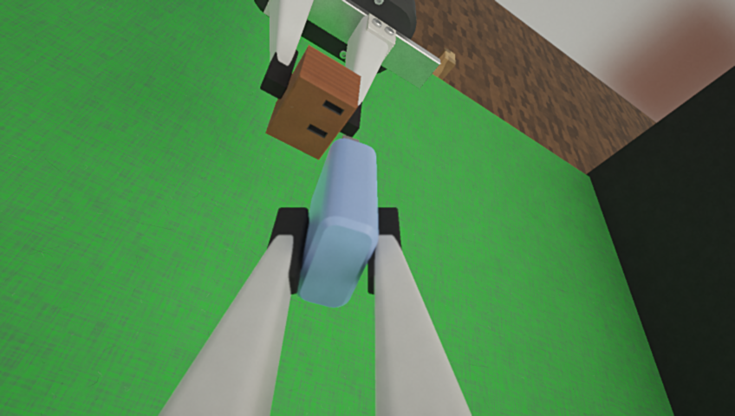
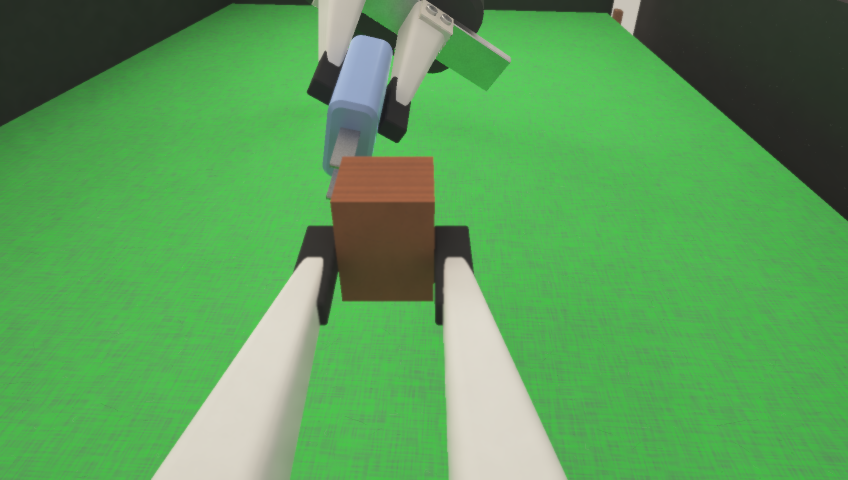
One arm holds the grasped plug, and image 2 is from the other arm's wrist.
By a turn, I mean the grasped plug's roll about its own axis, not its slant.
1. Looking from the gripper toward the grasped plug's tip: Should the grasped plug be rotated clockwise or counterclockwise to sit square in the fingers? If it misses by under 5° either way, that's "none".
Counterclockwise
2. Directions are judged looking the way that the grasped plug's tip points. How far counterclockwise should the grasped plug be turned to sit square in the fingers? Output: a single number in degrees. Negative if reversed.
20
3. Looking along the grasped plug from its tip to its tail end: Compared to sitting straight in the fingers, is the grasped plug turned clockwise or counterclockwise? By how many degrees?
Counterclockwise, 20°
